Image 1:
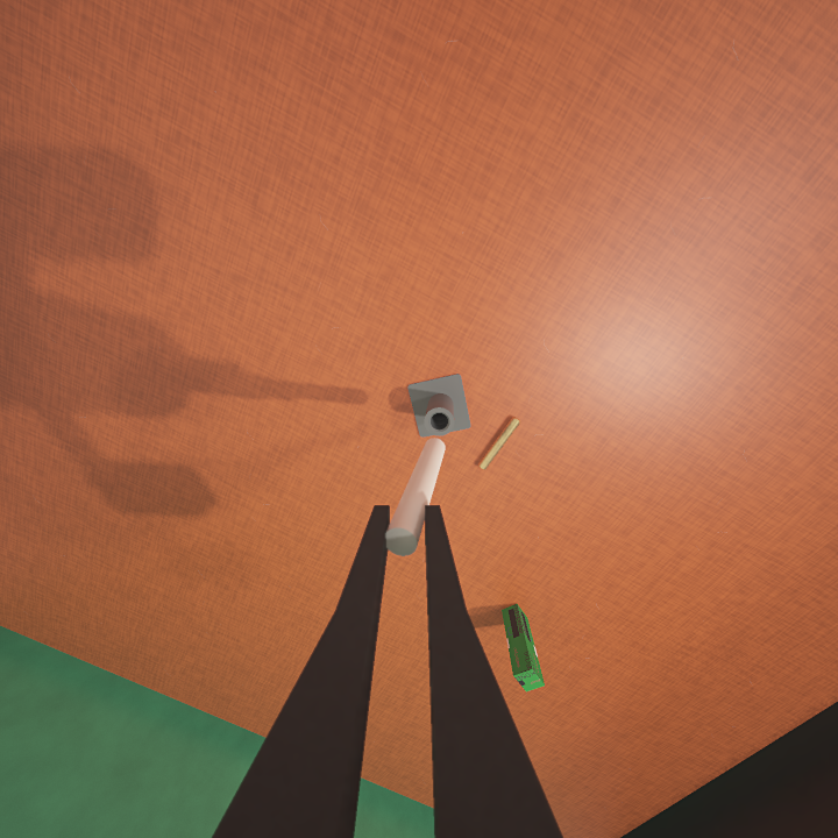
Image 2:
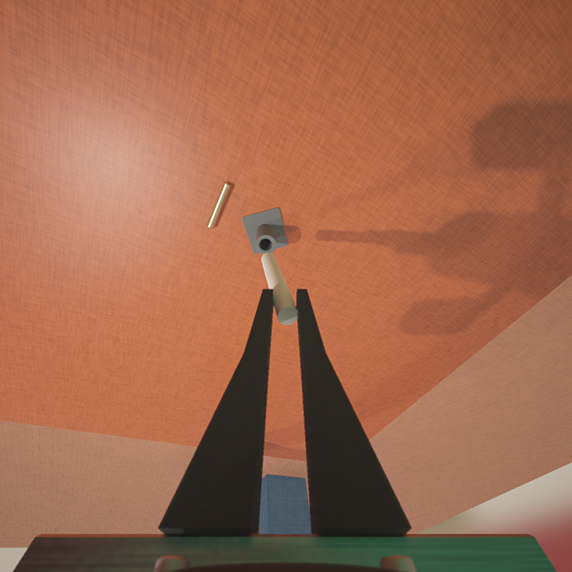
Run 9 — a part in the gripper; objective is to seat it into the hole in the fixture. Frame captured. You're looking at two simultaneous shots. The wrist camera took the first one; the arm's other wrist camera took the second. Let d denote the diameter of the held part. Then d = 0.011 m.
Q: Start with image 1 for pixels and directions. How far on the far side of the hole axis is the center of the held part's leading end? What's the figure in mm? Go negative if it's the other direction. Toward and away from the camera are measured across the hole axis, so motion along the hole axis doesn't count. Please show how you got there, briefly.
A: Image 1: tip at [434, 447], hole at [439, 422]
Image 2: tip at [268, 259], hole at [265, 245]
Let g be the gap along the axis, d the offset away from image 1's camera, and s the offset to the right in image 1
s ≈ -1.0 mm
In image 1 it looks 13.7 mm out along the axis: 0.32 g + 0.95 d + 0.01 s = 13.7
In image 2 it looks 10.8 mm out along the axis: 0.34 g - 0.94 d - 0.08 s = 10.8
Solving: g = 37.0 mm, d = 2.0 mm
Answer: 2.0

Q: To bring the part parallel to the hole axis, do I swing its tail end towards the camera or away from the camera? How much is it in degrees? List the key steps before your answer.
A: Tip at [434, 447]
50 mm back along its center line: [416, 498]
If it were straight, that would be at [429, 497]
The difference has a component of 2.8 px away from the camera
At about 2.22 px/mm, that's 2.8 / 2.22 = 1.3 mm
Its tail end leans asin(1.3 / 50) = 1° that way, so its tip points towards the camera
Answer: Towards, 1°

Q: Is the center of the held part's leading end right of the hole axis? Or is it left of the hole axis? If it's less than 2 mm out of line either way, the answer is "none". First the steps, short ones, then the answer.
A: Tip at [434, 447], hole at [439, 422]
Gap along the axis ≈ 37.3 mm
Pushed straight in, it lands at [437, 424]
Its miss has a component of 1.5 px left
Scale that way ≈ 1.57 px/mm
Offset = 1.5 / 1.57 = 1.0 mm
Answer: none

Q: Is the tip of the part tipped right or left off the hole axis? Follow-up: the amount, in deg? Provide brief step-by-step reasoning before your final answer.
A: Tip at [434, 447]
50 mm back along its center line: [416, 498]
If it were straight, that would be at [429, 497]
The difference has a component of 13.1 px left
At about 2.55 px/mm, that's 13.1 / 2.55 = 5.1 mm
Its tail end leans asin(5.1 / 50) = 6° that way, so its tip points right
Answer: Right, 6°
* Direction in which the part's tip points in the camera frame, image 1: [0.19, -0.34, 0.92]
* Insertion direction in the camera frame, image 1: [0.09, -0.33, 0.94]
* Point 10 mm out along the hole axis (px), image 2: [266, 249]
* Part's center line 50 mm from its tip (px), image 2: [279, 290]
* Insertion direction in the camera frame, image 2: [-0.09, -0.52, 0.85]
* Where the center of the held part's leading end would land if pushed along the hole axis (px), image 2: [267, 243]

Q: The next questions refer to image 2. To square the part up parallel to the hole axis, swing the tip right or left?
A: Right

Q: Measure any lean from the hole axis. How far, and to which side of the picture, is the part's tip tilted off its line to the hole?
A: 6° to the left
